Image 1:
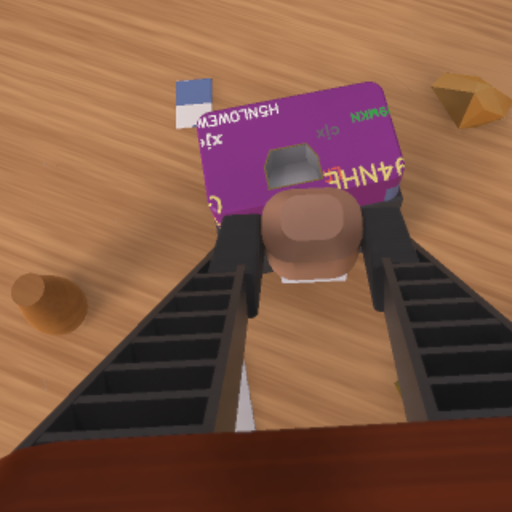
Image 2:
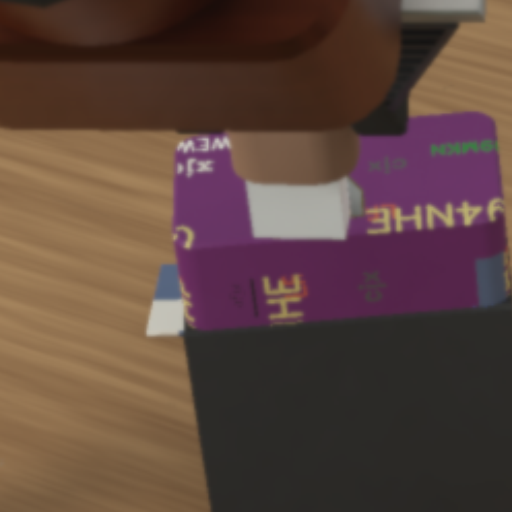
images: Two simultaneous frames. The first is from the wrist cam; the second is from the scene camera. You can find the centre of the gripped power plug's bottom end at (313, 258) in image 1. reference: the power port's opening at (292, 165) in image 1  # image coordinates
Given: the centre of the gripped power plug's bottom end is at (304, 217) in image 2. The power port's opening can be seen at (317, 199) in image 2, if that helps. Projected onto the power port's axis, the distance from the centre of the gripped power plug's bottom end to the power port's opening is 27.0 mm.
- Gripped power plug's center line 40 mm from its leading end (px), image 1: (311, 219)
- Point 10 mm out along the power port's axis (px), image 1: (290, 154)
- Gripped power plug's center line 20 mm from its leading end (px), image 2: (294, 137)
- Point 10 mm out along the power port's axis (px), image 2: (313, 161)
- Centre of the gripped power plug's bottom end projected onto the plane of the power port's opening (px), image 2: (317, 323)
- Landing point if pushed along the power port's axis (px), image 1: (314, 280)
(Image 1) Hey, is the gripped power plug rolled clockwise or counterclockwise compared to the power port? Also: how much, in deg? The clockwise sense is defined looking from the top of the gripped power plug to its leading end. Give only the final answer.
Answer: Clockwise, 9°
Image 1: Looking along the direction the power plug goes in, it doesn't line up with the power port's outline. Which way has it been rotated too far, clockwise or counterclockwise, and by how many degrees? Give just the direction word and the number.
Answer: clockwise 9
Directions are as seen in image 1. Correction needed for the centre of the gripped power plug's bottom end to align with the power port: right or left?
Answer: Left
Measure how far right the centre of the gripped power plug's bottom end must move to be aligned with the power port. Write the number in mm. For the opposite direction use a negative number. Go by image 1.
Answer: -4.2
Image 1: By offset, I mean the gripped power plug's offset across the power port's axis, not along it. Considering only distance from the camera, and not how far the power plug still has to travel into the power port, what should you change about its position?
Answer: Move it farther from the camera
